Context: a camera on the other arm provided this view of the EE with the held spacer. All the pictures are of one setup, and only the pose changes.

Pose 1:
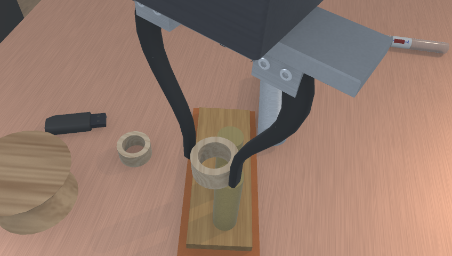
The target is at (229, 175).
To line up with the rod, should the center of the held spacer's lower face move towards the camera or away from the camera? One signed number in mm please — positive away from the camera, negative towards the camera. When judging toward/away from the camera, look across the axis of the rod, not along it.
1

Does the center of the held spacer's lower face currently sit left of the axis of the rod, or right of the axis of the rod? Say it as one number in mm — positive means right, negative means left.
-8

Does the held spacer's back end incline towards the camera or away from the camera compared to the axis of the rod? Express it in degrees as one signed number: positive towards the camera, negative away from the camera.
-2

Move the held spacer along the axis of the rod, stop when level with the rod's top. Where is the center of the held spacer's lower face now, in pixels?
(214, 176)

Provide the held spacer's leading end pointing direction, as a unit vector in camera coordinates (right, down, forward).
[0.01, 0.67, 0.74]

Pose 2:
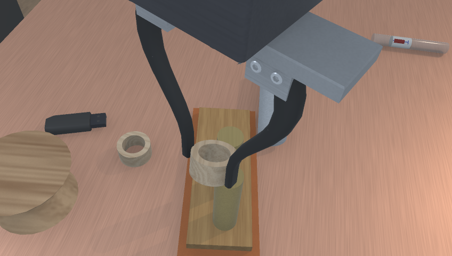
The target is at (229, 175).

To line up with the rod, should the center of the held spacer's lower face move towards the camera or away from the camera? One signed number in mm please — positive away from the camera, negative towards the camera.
1

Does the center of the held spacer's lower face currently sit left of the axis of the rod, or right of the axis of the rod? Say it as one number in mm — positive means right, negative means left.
-10

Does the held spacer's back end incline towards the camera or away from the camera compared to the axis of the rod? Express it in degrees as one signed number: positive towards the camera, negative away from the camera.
-20

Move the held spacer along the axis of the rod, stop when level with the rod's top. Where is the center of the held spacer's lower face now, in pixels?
(211, 176)

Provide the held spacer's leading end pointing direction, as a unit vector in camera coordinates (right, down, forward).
[-0.11, 0.86, 0.50]
